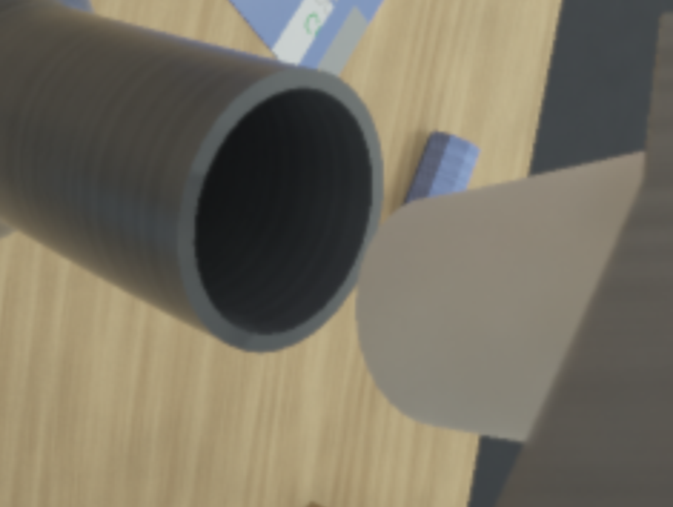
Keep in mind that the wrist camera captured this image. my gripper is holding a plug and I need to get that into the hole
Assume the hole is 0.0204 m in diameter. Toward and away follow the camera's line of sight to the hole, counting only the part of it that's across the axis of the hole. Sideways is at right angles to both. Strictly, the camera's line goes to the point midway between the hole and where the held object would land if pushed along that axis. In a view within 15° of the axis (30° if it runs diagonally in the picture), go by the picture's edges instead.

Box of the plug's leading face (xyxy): [355, 197, 518, 426]

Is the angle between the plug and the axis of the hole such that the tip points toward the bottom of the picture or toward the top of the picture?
Down

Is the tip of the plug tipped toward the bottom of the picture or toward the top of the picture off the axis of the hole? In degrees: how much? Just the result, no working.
14.1° down
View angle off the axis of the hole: 48.7°
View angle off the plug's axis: 46.1°

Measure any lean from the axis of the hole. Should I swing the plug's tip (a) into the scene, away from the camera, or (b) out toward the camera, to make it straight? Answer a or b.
b
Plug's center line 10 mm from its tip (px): x=550, y=309
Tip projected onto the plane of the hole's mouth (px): x=302, y=261
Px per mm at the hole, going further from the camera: 8.4

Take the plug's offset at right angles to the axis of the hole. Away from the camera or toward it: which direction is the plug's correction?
Toward the camera.
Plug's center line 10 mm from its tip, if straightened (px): x=562, y=349
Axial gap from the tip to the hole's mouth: 14.1 mm
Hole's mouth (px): x=290, y=213

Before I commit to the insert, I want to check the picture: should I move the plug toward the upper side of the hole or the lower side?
Move it toward the upper side in the picture.

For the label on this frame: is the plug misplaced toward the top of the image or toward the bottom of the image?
Bottom
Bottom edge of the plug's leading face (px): x=430, y=425
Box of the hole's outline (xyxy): [194, 87, 372, 334]
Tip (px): x=443, y=311
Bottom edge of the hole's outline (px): x=251, y=333
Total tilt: 19.5°
